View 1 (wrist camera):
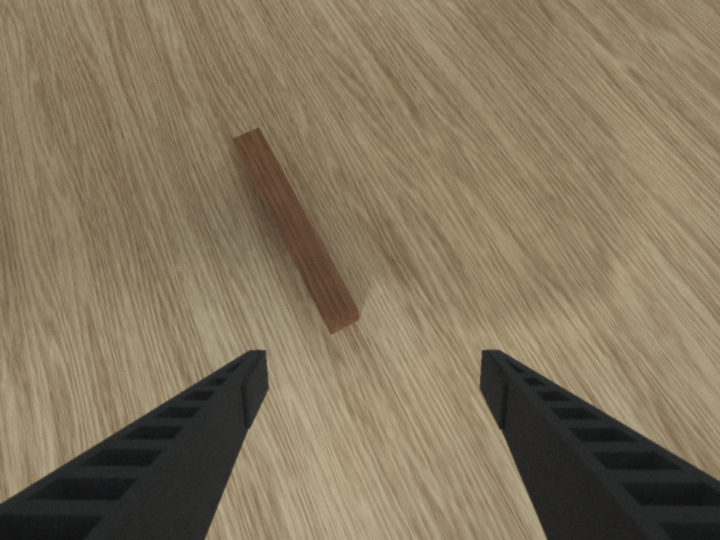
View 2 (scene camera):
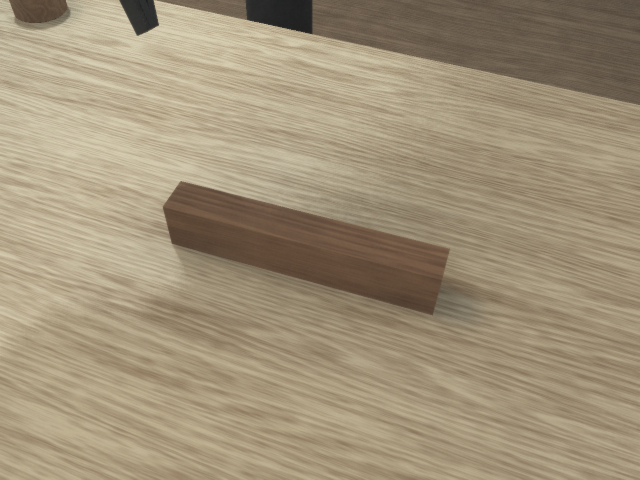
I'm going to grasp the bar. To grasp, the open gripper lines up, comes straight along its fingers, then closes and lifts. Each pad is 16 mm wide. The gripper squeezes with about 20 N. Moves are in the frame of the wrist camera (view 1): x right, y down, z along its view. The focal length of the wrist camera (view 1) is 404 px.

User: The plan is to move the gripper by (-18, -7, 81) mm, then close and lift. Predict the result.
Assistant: It slips out as the fingers close.

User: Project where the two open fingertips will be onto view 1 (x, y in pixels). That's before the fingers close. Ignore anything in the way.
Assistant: (269, 321) and (406, 320)
